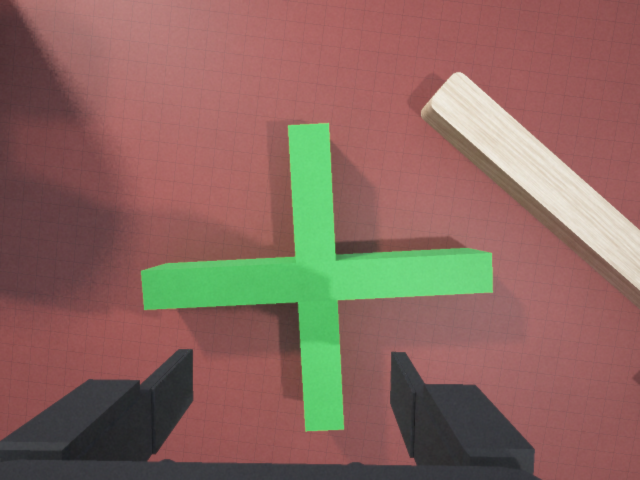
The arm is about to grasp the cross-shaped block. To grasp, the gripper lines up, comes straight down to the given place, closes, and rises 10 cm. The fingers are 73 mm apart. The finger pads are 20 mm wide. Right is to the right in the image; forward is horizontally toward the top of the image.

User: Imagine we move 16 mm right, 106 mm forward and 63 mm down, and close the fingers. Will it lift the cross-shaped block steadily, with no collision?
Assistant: Yes

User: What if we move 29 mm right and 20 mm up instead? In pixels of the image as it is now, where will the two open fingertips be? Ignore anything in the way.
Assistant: [262, 402] and [494, 406]

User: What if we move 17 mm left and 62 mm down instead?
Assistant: [202, 324] and [336, 325]

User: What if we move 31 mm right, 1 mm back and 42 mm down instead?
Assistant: [287, 338] and [437, 340]

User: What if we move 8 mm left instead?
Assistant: [171, 374] and [368, 377]

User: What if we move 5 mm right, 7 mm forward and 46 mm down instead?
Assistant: [236, 320] and [382, 322]

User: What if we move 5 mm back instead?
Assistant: [194, 388] and [391, 390]

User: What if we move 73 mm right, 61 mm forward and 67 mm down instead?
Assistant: [368, 212] and [502, 214]
